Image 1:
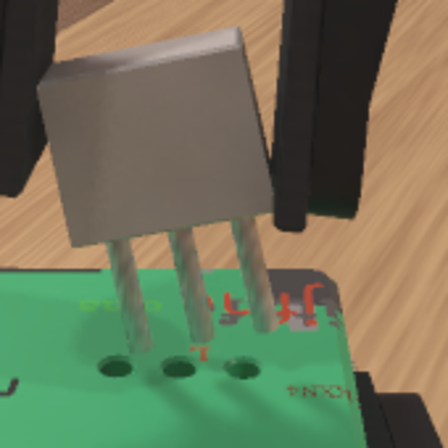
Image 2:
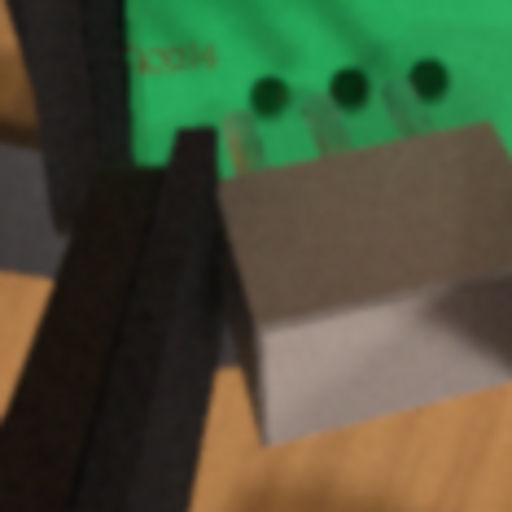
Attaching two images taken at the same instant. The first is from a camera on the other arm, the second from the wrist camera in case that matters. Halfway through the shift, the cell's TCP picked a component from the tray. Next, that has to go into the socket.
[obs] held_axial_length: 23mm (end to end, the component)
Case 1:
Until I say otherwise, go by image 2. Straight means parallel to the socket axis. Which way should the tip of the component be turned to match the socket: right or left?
Right
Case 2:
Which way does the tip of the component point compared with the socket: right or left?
Left
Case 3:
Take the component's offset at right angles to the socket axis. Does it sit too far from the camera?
No.
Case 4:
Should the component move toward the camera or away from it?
away
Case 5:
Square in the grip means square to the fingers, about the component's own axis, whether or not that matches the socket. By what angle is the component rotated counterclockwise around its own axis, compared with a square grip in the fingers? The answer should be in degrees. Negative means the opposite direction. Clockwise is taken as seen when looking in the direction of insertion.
0
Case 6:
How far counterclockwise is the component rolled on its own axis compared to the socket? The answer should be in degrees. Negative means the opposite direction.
0
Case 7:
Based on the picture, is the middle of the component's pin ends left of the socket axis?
Yes
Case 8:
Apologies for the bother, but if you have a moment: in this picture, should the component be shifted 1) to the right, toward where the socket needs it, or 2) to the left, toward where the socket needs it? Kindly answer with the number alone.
1
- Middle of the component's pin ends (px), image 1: [203, 337]
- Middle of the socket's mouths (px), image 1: [179, 366]
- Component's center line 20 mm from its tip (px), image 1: [148, 89]
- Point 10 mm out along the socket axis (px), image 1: [174, 241]
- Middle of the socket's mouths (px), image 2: [348, 89]
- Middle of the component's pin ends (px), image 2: [318, 108]
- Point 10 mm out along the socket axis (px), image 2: [359, 183]
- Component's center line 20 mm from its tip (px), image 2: [404, 314]
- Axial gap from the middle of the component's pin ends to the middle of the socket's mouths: 0.003 m
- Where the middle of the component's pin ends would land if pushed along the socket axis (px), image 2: [316, 85]
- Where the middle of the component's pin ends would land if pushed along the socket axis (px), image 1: [204, 370]
